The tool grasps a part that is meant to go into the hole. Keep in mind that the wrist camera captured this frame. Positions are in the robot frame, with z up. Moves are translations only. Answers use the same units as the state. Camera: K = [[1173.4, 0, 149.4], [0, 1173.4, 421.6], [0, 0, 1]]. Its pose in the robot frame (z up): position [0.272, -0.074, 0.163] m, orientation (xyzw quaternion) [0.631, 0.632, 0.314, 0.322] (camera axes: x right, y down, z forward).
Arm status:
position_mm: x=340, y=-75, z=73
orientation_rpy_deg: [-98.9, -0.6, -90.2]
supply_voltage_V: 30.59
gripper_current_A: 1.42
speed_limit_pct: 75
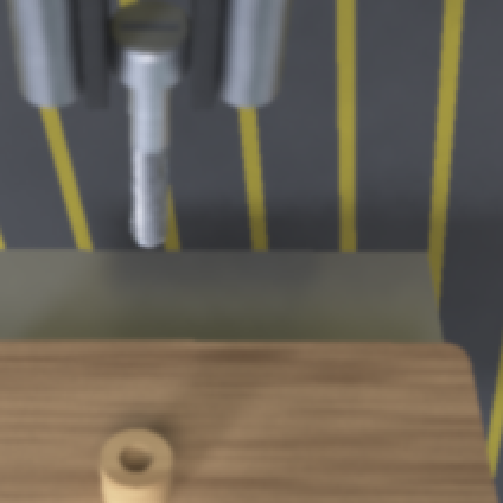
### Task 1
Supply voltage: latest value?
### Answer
30.59 V
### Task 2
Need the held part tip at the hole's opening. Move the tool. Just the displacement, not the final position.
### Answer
x=42, y=-2, z=1
